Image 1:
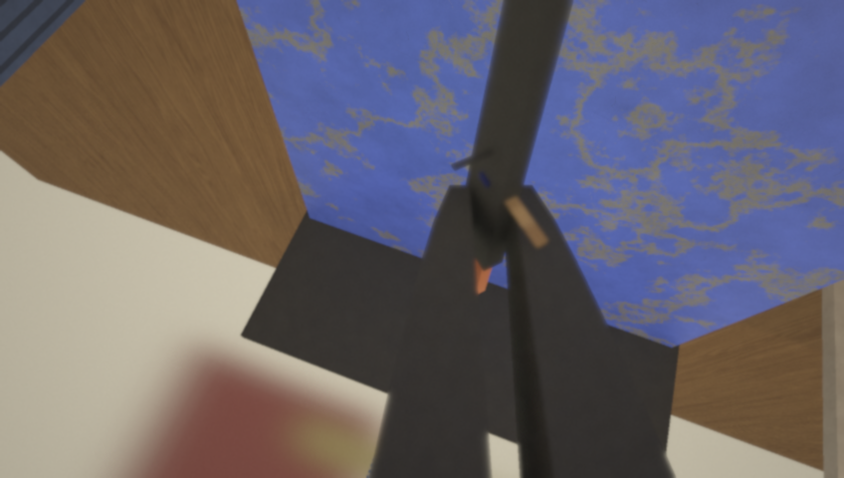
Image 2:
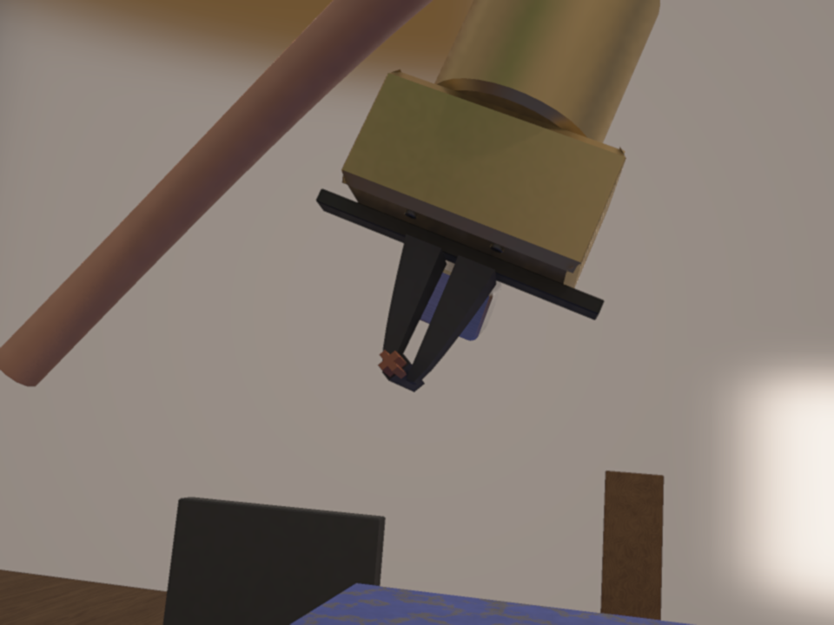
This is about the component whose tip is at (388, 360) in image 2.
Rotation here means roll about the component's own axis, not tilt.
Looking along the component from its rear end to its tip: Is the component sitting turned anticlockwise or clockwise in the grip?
Anticlockwise
